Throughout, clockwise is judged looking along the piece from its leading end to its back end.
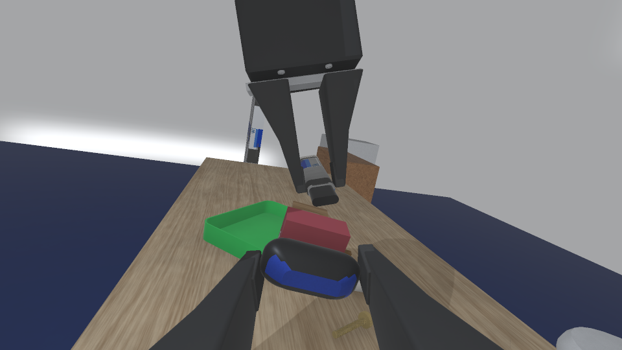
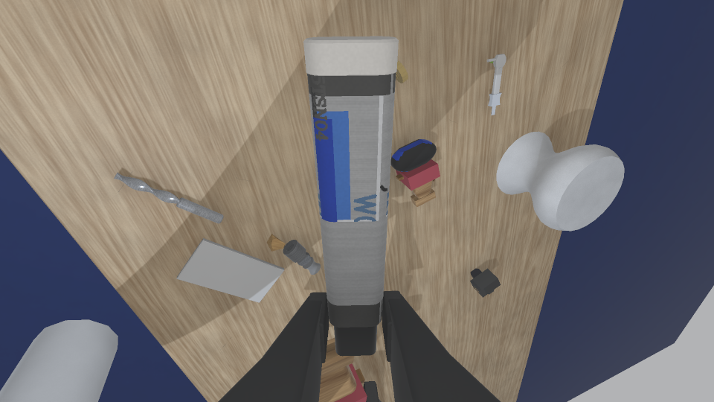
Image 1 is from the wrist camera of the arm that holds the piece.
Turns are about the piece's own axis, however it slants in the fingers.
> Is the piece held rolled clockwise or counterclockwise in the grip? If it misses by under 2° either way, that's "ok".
counterclockwise
